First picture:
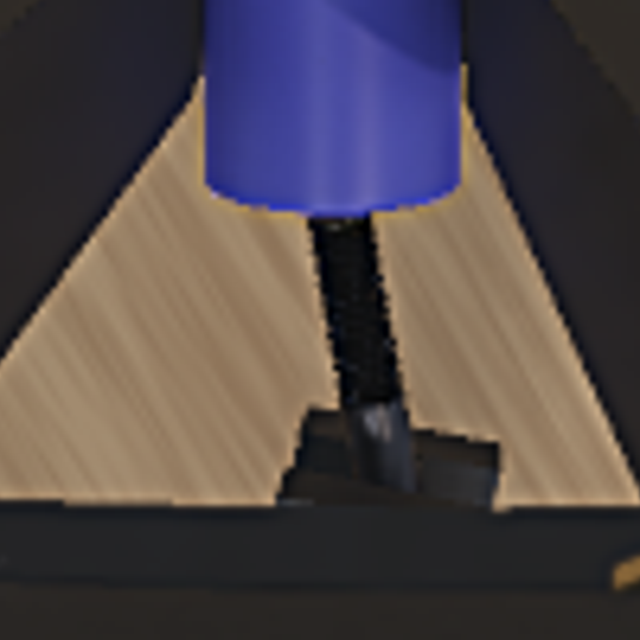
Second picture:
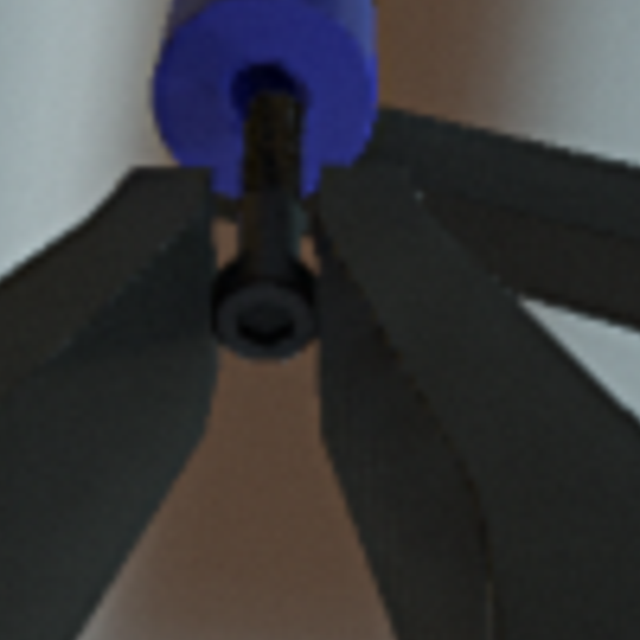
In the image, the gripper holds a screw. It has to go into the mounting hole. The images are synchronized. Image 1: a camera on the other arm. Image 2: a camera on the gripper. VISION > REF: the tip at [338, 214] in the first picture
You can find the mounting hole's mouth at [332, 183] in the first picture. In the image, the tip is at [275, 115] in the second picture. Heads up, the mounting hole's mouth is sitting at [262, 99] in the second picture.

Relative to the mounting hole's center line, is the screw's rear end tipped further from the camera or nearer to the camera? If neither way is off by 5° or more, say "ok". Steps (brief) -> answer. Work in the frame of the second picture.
Tip at [275, 115]
30 mm back along its center line: [266, 303]
If it were straight, that would be at [261, 250]
The difference has a component of 54.6 px further from the camera
At about 10.64 px/mm, that's 54.6 / 10.64 = 5.1 mm
Its rear end leans asin(5.1 / 30) = 10° that way, so its tip points nearer to the camera
Final answer: further

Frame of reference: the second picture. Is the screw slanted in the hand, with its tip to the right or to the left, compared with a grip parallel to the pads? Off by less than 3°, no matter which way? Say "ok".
ok

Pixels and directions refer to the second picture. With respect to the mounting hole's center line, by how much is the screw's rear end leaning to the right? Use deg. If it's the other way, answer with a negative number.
+2

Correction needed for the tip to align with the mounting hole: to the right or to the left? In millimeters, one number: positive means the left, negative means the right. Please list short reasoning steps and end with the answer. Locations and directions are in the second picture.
Tip at [275, 115], mounting hole at [262, 99]
Gap along the axis ≈ 2.4 mm
Pushed straight in, it lands at [276, 105]
Its miss has a component of 14.2 px to the right
Scale that way ≈ 10.3 px/mm
Offset = 14.2 / 10.3 = 1.4 mm
Final answer: +1.4
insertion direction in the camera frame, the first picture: [0.01, -1.00, -0.09]
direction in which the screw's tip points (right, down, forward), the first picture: [-0.16, -0.98, -0.08]
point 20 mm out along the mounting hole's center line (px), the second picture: [252, 183]
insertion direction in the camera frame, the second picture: [-0.01, -0.41, 0.91]
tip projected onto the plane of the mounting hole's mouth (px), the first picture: [338, 187]
